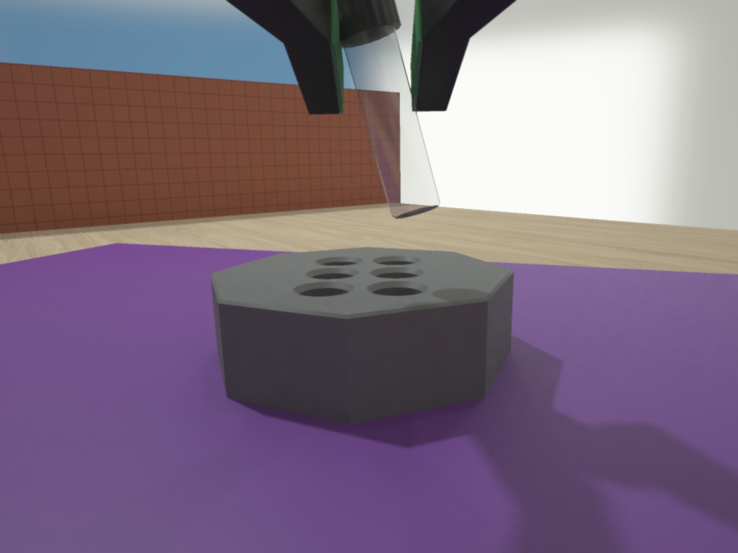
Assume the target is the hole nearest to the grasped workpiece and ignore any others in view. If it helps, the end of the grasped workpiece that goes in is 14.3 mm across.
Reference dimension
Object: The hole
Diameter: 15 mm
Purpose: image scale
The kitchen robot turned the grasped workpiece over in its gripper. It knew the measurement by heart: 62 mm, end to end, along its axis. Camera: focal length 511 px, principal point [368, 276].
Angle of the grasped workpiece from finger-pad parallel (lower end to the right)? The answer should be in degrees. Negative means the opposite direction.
15
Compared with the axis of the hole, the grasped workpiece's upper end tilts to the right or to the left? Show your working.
Lower end at [416, 211]
50 mm back along its center line: [366, 29]
If it were straight, that would be at [416, 20]
The difference has a component of 49.8 px to the left
At about 3.81 px/mm, that's 49.8 / 3.81 = 13.1 mm
Its upper end leans asin(13.1 / 50) = 15° that way, so its lower end points to the right
=> Left
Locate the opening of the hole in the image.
[397, 287]
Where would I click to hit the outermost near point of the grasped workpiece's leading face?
[417, 214]
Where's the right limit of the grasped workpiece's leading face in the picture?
[438, 205]
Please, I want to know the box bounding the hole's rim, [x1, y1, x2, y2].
[371, 282, 422, 294]
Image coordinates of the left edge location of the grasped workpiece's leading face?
[394, 218]
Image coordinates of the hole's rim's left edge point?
[371, 288]
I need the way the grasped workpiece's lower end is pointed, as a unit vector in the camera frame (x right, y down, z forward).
[0.28, 0.93, 0.21]
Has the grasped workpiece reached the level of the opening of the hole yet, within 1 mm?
No
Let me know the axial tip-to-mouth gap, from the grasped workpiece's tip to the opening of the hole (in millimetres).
22.1
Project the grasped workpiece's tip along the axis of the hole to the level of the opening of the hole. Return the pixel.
[416, 287]
